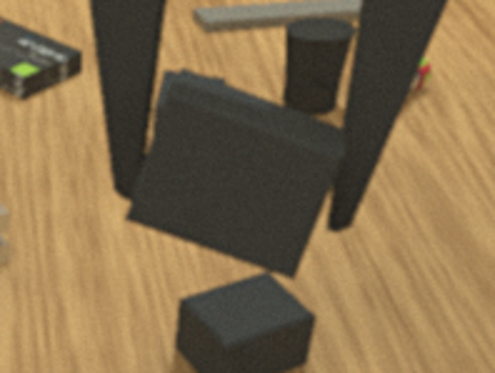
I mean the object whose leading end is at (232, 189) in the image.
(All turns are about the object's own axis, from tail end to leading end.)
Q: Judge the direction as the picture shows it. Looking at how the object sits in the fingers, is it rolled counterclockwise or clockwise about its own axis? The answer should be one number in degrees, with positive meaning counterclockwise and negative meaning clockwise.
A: -12

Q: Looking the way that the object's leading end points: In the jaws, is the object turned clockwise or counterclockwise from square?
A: counterclockwise
